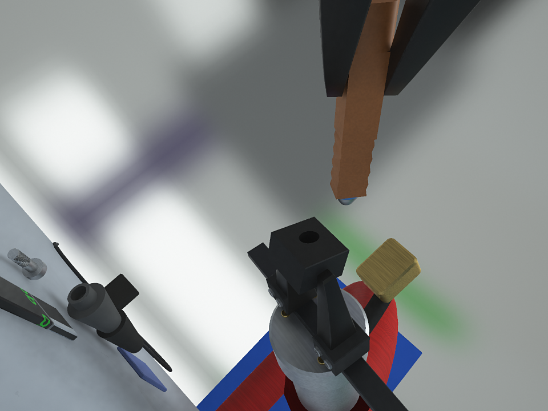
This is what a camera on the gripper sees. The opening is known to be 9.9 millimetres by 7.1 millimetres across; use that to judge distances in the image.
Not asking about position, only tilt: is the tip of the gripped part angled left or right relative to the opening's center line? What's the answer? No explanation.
Right
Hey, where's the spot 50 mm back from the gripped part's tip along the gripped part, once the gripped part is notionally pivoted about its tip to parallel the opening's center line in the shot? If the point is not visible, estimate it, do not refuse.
(381, 76)
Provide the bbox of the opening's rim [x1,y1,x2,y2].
[298, 231, 319, 243]
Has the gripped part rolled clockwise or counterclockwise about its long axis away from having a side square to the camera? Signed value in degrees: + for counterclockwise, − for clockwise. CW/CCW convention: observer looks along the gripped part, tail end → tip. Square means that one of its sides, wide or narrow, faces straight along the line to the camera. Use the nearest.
19.9
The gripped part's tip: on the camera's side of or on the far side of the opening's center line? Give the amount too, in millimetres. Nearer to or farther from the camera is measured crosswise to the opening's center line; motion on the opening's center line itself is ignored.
Camera's side, 4.6 mm
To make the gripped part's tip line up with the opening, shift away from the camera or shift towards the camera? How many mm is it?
Away, 4.6 mm
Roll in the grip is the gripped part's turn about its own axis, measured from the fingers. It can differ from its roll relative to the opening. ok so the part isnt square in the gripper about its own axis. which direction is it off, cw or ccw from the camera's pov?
ccw
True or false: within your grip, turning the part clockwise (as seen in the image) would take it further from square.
False
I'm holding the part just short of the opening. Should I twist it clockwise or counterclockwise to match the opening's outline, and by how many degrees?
Counterclockwise, 25.1 degrees.
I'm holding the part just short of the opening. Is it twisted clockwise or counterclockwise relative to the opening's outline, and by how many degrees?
Clockwise, 25.1 degrees.
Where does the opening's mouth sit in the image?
(309, 237)
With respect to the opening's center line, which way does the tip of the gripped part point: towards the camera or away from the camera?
Away
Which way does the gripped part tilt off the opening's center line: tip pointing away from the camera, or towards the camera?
Away
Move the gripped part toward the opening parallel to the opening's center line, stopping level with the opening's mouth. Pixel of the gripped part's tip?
(332, 250)
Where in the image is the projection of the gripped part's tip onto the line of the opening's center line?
(319, 189)
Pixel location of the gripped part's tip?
(346, 202)
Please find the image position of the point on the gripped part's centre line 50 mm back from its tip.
(361, 77)
